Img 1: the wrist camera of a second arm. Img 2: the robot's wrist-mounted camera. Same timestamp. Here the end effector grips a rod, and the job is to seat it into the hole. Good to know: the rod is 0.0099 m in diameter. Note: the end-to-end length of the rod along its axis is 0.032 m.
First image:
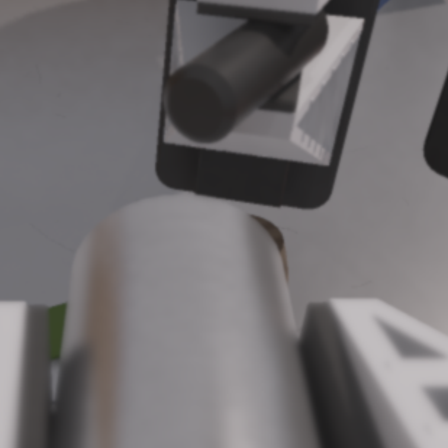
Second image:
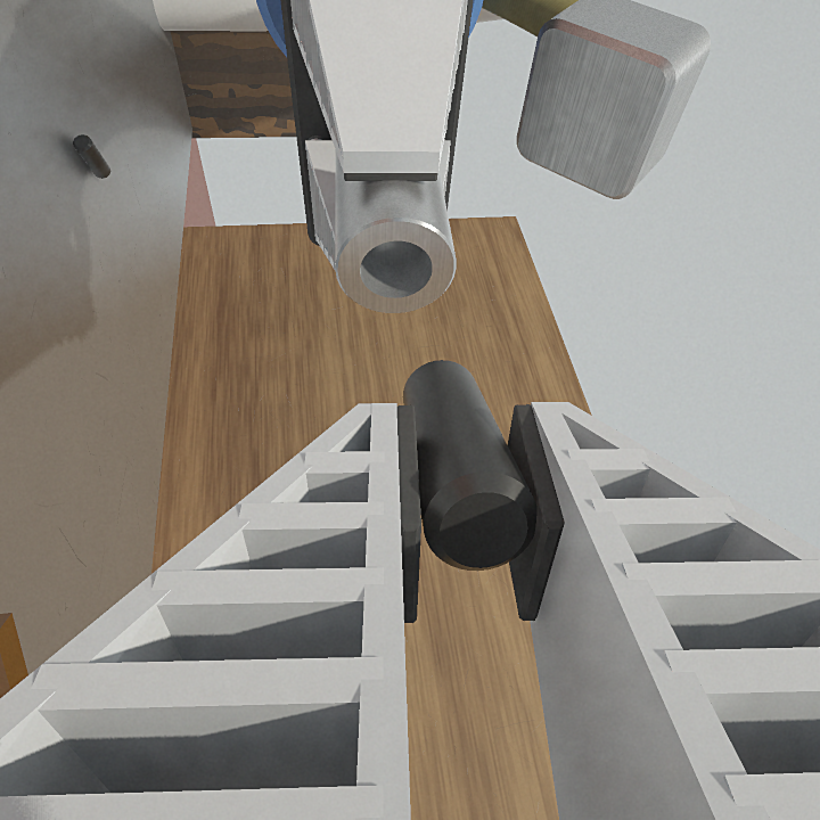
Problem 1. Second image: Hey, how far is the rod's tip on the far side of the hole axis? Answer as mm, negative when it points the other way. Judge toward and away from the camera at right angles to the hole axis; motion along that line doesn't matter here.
-2.0

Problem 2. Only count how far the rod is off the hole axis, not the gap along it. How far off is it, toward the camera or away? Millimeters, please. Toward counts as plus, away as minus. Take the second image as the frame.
+2.0 mm
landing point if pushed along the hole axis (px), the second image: (421, 258)

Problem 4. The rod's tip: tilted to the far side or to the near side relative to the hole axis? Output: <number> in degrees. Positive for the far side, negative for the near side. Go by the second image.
+30

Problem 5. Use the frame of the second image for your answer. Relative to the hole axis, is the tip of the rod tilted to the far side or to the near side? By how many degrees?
30° to the far side
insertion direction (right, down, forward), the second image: [-0.07, -0.79, 0.61]
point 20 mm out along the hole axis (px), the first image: (171, 171)
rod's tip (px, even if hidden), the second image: (439, 392)
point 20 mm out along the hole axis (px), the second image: (404, 362)
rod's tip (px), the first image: (194, 108)
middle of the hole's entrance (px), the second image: (396, 270)
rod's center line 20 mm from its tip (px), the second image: (461, 462)
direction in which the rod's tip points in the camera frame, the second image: [-0.07, -0.37, 0.93]
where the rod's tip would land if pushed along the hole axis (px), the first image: (206, 248)
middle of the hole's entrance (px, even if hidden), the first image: (175, 281)

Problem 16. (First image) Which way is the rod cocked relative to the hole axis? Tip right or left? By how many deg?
30° left

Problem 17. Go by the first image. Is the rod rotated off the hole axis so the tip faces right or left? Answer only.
left
